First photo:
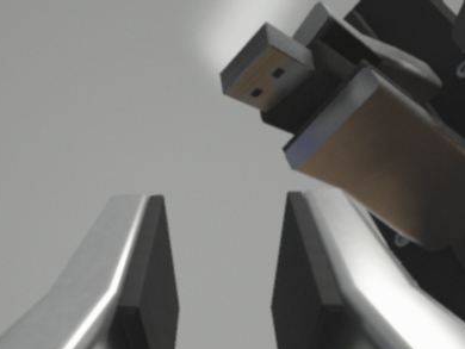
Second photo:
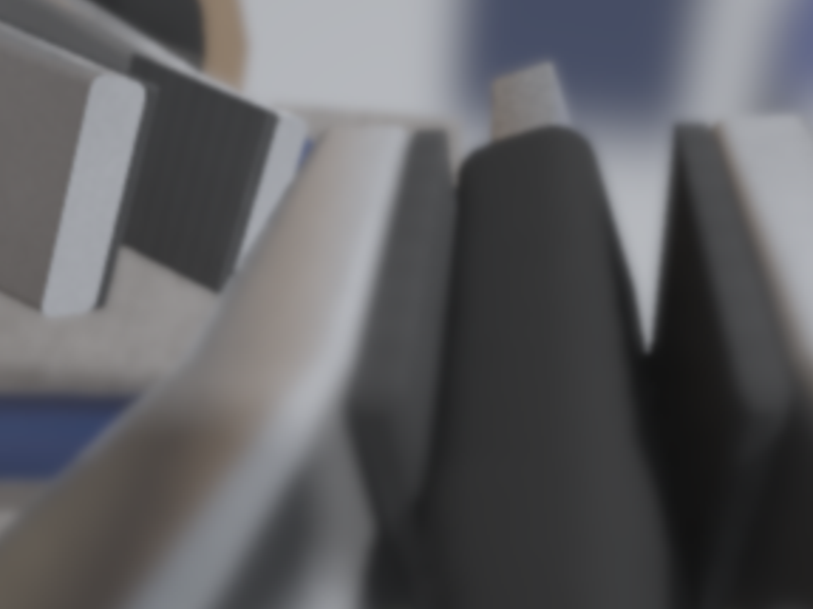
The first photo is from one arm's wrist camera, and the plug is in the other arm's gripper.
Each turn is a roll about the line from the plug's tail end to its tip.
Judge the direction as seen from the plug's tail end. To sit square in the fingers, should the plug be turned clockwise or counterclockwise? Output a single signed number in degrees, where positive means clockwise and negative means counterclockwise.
16
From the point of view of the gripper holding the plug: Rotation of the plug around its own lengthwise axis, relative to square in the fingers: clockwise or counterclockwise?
Counterclockwise
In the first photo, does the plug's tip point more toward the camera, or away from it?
Toward
